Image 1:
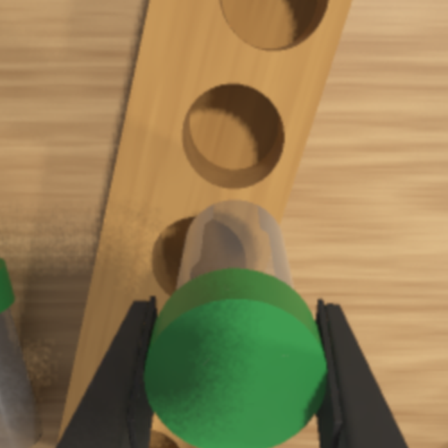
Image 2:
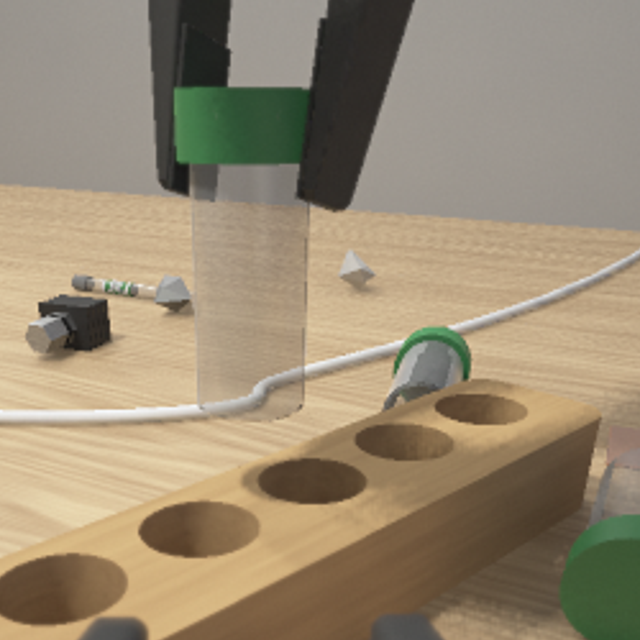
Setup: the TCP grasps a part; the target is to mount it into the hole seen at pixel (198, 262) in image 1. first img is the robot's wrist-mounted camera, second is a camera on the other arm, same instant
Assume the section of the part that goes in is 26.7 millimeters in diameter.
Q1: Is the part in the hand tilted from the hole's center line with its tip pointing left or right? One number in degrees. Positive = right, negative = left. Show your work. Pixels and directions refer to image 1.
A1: Tip at [234, 246]
50 mm back along its center line: [235, 332]
If it were straight, that would be at [232, 323]
The difference has a component of 4.5 px right
At about 4.98 px/mm, that's 4.5 / 4.98 = 0.9 mm
Its tail end leans asin(0.9 / 50) = 1° that way, so its tip points left
So: -1
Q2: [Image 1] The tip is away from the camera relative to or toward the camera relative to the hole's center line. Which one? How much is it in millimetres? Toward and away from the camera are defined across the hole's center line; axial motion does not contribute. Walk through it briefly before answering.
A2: Image 1: tip at [234, 246], hole at [198, 262]
Image 2: tip at [250, 406], hole at [312, 480]
Let g be the gap along the axis, d the offset away from image 1's camera, and s the offset to the right in image 1
s ≈ 9.8 mm
In image 1 it looks -6.2 mm out along the axis: 0.33 g + 0.94 d - 0.07 s = -6.2
In image 2 it looks 18.0 mm out along the axis: 0.91 g + 0.34 d + 0.23 s = 18.0
Solving: g = 22.4 mm, d = -13.7 mm
So: Toward, 13.7 mm
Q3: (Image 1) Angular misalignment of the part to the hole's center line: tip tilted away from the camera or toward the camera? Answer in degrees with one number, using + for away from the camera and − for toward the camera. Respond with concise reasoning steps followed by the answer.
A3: If it were straight, the part would be seen about 18° from end-on
It's seen about 20° from end-on
Its tail end leans 20 - 18 = 2° away from the camera, so its tip points toward the camera
So: -2
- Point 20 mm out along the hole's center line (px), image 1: [194, 286]
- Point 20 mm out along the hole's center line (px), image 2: [314, 408]
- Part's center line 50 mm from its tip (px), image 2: [250, 186]
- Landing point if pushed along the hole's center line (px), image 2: [251, 488]
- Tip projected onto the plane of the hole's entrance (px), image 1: [235, 223]
